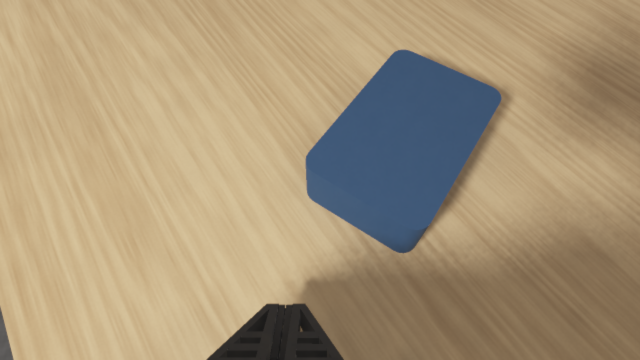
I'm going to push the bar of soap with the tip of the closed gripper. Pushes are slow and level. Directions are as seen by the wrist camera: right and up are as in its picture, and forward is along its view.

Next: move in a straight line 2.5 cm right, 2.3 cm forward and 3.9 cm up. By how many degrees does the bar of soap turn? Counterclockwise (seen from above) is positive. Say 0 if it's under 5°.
0

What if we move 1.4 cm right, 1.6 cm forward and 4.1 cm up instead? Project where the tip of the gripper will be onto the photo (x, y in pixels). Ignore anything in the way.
(326, 185)

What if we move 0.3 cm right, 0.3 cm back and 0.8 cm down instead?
(293, 340)

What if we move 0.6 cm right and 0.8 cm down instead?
(302, 334)

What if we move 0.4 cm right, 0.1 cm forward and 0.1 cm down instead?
(298, 313)

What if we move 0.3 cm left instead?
(276, 310)

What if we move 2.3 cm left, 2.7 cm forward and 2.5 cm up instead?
(235, 224)
